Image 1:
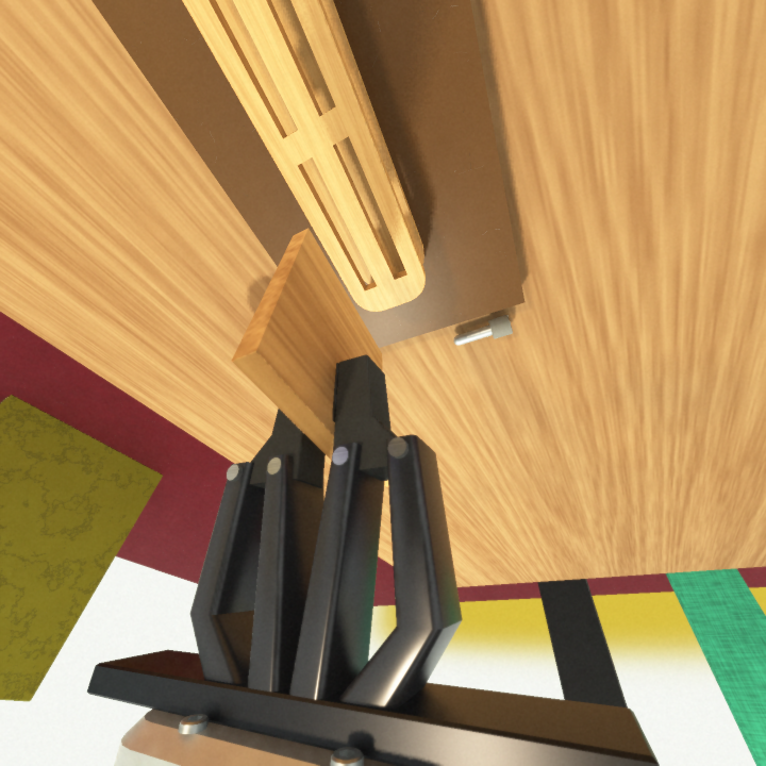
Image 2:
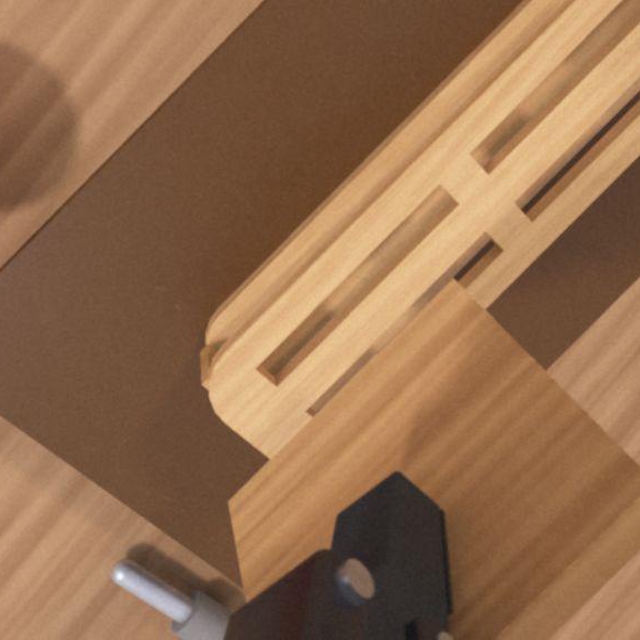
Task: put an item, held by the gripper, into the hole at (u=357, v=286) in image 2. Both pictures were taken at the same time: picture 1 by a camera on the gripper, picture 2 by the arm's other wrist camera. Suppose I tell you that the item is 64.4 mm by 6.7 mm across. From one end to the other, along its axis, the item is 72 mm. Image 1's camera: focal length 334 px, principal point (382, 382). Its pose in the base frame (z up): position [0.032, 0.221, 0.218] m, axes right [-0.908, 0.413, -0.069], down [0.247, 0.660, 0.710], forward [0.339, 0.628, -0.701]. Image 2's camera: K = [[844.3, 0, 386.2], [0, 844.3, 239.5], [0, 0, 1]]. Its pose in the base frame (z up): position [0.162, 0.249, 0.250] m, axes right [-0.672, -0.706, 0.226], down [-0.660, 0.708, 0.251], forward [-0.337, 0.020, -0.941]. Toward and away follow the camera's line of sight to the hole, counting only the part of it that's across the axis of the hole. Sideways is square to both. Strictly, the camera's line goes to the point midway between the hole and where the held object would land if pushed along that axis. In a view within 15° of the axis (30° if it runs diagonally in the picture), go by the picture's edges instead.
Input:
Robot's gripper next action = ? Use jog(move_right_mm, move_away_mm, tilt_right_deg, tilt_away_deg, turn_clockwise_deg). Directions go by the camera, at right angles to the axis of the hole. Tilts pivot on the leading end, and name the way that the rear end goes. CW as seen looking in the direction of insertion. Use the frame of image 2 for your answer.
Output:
jog(13.2, -4.9, -1, -5, 0)
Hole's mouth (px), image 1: (341, 233)
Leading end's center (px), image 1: (343, 302)
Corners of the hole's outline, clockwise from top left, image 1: (297, 165), (312, 157), (377, 286), (364, 291)
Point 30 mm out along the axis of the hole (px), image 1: (331, 260)
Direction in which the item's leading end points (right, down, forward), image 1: [-0.01, -0.69, 0.72]
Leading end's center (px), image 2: (350, 399)
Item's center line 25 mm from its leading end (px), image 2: (384, 467)
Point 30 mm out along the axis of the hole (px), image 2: (384, 328)
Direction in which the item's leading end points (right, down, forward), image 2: [-0.28, -0.31, 0.91]
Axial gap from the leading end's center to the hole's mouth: 42 mm
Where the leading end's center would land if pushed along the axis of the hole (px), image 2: (319, 326)
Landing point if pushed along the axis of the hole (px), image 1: (356, 258)
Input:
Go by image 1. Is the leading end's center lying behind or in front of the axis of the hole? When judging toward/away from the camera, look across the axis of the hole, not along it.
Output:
Behind
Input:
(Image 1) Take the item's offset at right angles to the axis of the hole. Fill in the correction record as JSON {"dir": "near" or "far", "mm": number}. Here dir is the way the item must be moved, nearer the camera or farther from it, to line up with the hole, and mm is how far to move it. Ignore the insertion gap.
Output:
{"dir": "near", "mm": 9}
